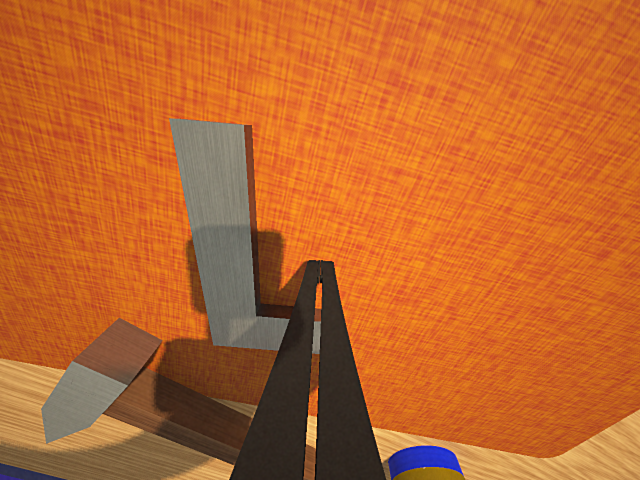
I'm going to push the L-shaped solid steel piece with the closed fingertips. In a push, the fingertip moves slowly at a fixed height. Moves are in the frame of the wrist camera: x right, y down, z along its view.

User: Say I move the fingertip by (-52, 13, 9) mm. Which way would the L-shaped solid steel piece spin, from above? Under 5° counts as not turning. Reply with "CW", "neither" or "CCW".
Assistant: neither
